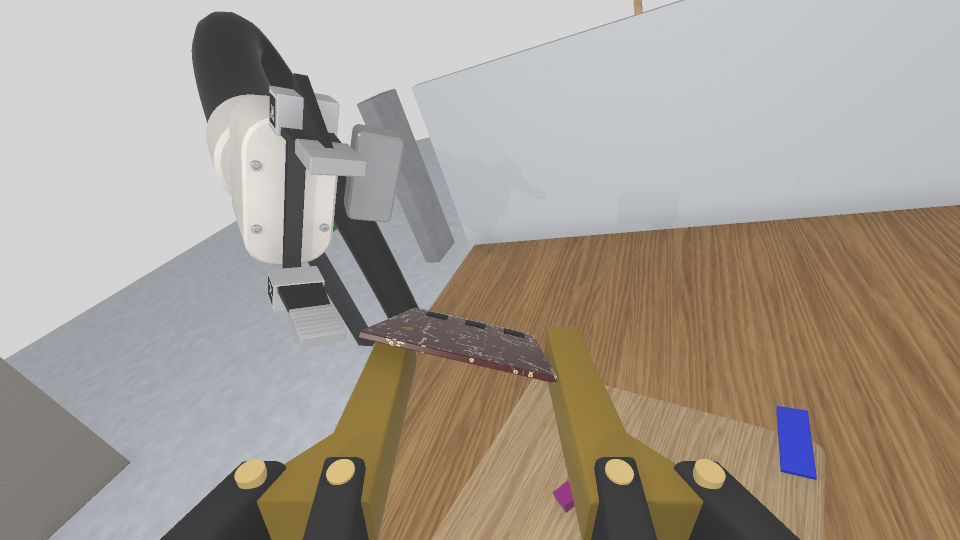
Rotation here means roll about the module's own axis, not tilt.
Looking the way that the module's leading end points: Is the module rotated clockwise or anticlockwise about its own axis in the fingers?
clockwise
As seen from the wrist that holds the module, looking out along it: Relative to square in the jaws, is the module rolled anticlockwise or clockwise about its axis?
clockwise
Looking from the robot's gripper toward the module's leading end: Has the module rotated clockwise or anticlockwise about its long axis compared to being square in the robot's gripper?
clockwise
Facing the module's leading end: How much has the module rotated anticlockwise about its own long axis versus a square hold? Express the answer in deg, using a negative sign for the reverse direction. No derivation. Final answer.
+13
